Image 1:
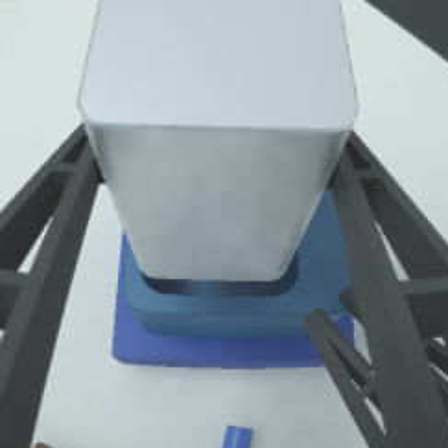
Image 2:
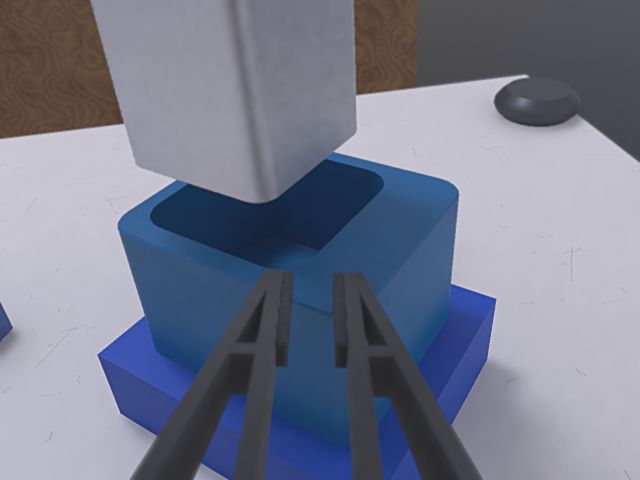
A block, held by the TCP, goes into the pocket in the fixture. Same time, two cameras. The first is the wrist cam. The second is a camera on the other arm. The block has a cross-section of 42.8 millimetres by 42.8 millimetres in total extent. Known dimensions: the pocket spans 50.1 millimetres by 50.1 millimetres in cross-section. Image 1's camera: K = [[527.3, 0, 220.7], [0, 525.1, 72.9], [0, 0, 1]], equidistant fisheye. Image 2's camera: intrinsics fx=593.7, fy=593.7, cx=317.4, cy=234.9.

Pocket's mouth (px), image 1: (220, 223)
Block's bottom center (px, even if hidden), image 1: (214, 212)
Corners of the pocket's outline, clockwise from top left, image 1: (150, 154), (292, 158), (299, 296), (138, 293)
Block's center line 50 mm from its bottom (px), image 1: (216, 124)
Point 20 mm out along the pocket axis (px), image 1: (222, 198)
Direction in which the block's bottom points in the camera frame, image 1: [-0.02, 0.61, 0.79]
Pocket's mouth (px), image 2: (269, 197)
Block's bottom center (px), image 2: (248, 146)
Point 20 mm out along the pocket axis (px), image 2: (260, 129)
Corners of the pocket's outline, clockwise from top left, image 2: (135, 218), (253, 140), (395, 176), (292, 278)
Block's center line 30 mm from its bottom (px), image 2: (231, 25)
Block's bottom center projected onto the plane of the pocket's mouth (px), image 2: (256, 199)
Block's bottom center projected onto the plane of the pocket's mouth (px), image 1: (213, 230)

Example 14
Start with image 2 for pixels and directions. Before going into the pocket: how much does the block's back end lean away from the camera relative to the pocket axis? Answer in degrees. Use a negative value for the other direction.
0

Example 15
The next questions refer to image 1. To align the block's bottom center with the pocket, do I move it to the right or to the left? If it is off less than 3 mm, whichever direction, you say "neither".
neither

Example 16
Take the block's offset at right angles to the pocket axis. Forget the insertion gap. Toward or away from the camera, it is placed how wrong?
Too much toward the camera

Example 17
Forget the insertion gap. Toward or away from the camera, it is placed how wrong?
Too much toward the camera
